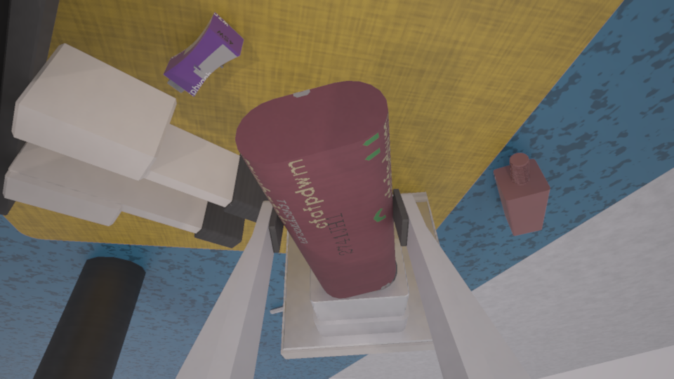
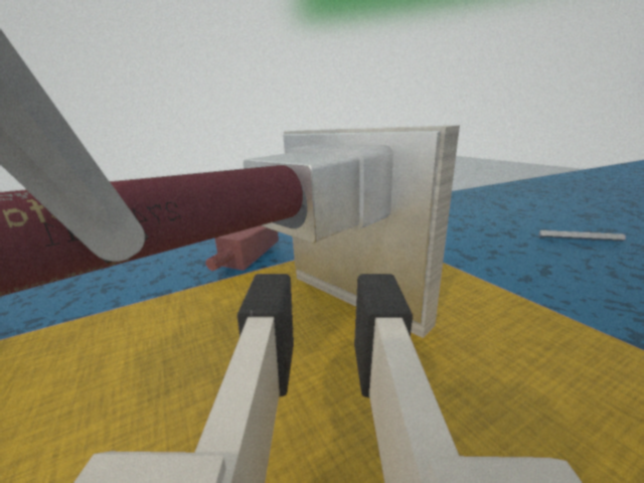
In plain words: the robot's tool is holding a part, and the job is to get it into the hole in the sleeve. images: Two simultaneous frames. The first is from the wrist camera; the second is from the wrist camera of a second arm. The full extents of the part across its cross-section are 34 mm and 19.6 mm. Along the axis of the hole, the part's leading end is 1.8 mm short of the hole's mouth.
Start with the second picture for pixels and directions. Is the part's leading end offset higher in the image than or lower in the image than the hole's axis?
higher

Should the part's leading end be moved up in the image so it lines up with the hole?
no

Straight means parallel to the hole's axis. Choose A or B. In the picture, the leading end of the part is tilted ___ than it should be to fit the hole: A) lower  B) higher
A

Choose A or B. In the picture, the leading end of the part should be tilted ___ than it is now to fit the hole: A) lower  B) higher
B

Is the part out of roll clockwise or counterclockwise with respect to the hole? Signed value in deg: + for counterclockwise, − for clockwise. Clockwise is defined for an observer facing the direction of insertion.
8

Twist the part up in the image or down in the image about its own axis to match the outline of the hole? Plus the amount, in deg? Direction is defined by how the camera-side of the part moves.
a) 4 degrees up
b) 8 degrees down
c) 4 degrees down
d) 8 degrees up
b

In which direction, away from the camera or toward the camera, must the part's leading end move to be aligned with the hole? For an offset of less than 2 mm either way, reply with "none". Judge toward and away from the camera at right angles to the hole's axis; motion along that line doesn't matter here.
none

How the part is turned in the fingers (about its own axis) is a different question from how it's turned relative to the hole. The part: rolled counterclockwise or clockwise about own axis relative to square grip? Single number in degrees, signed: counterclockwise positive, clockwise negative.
9

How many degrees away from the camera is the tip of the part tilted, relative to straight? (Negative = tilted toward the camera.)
5°

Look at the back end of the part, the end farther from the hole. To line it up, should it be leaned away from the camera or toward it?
Away

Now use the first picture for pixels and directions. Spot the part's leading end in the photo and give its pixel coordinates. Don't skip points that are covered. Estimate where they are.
[357, 272]

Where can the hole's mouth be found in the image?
[357, 268]

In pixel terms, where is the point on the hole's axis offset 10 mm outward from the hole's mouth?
[356, 258]

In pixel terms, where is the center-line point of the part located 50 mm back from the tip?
[341, 218]

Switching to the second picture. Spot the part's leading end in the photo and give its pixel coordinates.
[271, 192]

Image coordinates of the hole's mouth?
[276, 198]

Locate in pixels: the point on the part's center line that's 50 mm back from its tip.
[131, 218]

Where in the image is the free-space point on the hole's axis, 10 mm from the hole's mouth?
[254, 204]

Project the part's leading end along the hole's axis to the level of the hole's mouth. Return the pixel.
[275, 191]

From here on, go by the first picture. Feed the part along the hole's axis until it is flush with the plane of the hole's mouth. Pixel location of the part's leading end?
[357, 274]
